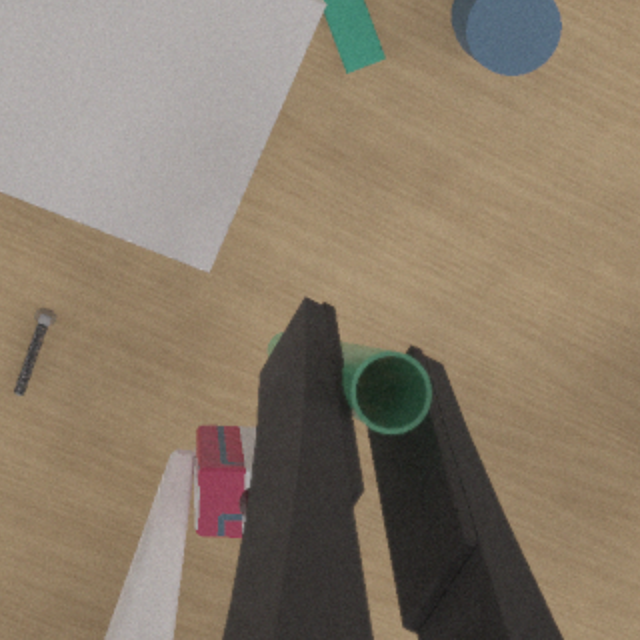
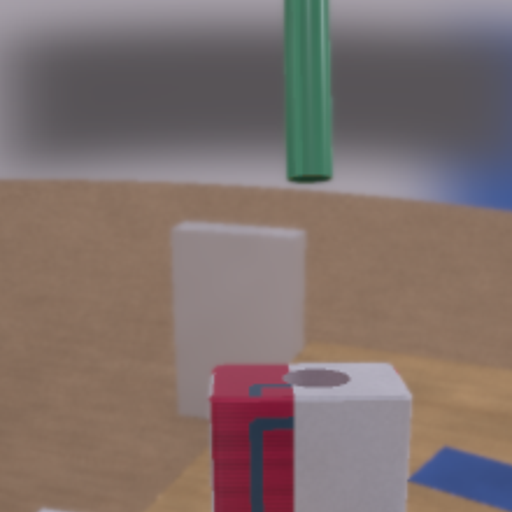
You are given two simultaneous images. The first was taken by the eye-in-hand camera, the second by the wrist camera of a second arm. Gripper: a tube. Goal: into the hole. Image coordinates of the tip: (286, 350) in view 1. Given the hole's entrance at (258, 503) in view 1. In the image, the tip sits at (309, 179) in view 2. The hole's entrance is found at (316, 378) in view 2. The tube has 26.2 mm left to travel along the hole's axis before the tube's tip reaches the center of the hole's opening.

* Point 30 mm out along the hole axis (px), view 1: (267, 556)
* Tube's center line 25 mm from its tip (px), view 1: (295, 354)
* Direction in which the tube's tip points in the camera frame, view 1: [-0.04, 0.16, 0.99]
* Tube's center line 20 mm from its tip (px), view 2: (307, 80)
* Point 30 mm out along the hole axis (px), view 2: (321, 170)
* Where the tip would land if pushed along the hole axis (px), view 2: (306, 312)
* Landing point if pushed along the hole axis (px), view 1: (277, 321)
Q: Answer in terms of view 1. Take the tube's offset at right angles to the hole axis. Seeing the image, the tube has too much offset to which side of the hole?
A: The right
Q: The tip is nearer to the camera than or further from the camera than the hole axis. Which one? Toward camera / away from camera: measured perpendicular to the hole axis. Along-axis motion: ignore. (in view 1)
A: Nearer
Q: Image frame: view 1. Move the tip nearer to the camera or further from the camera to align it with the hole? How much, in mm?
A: 44.8 mm further
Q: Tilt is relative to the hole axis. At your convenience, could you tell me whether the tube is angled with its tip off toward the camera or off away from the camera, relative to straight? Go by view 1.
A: Away
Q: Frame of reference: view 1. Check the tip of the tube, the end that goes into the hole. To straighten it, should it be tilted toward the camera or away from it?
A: Toward the camera
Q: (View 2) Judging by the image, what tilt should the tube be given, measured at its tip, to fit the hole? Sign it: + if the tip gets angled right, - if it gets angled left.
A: -2.7°
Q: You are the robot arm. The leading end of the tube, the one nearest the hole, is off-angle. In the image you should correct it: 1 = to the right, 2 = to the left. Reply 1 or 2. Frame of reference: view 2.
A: 2
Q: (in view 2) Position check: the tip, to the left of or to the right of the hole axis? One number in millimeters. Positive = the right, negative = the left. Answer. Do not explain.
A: -1.8
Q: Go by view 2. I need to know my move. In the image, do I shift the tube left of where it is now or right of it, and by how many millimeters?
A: Right of it, 1.8 mm
